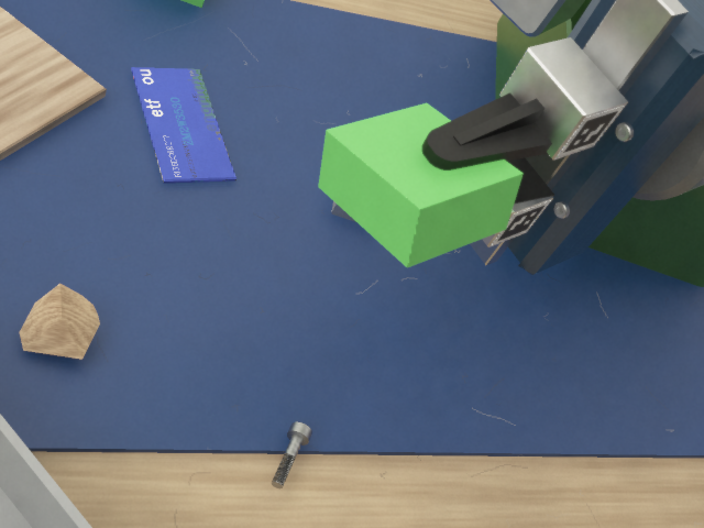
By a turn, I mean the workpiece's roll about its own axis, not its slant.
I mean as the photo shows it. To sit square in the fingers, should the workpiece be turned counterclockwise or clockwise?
clockwise

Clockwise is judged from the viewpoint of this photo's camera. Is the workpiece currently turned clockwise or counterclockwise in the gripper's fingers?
counterclockwise

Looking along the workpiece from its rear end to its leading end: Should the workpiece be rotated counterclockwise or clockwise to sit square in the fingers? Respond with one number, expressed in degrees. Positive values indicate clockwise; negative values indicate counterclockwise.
-18
